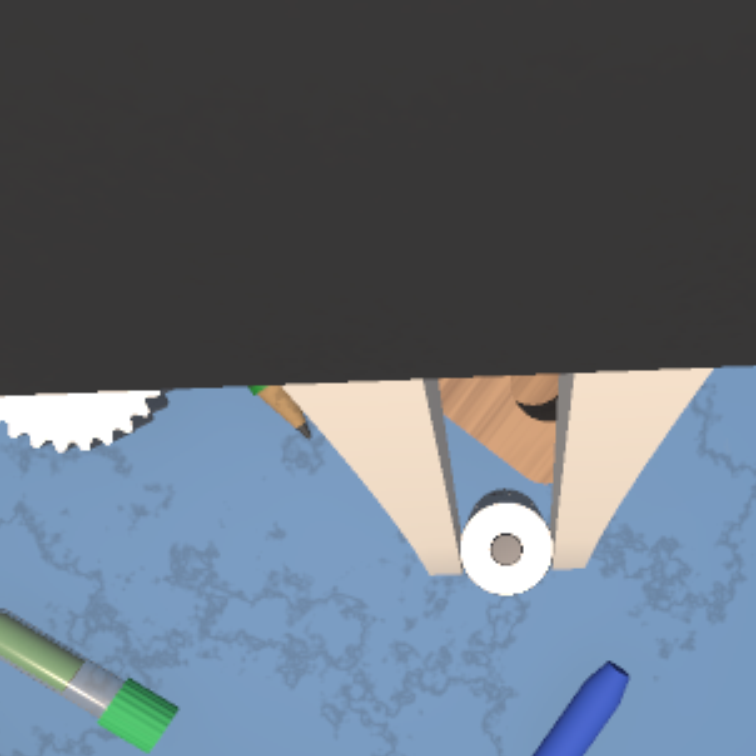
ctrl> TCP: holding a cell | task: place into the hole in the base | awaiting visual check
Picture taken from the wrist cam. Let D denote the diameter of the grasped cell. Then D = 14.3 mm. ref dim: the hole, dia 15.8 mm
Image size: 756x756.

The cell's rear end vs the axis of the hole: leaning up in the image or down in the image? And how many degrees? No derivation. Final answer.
up, 8°
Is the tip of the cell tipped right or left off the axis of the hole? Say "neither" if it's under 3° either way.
right
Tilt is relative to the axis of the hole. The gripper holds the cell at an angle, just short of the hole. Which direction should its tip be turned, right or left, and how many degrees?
Left, 4 degrees
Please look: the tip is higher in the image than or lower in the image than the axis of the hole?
lower
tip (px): x=505, y=525
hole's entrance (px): x=550, y=381
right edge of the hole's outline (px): x=590, y=381
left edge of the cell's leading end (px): x=468, y=525
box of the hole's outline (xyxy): [510, 340, 590, 422]
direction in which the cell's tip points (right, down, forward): [-0.03, -0.08, 1.00]
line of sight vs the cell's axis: 4°
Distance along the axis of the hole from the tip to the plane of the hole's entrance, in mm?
Hard to tell when looking along the axis: about 0 to 21 mm. A look from the side would help.
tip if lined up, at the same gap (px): x=553, y=383
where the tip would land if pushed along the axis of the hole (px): x=503, y=521
